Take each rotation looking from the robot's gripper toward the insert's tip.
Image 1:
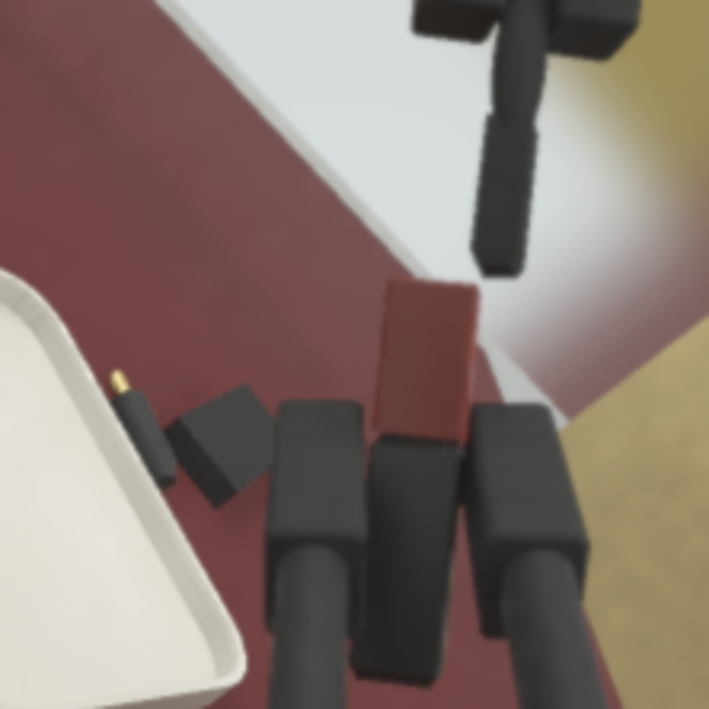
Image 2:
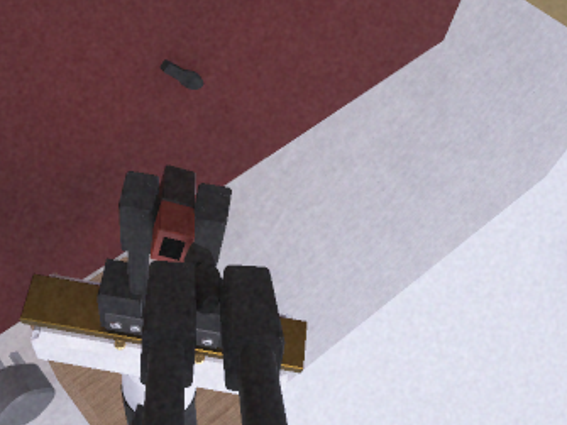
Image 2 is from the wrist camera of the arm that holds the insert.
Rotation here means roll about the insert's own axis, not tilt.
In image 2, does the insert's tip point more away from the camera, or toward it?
away

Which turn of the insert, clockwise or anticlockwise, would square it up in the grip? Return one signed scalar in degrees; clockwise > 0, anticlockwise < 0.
-23.3
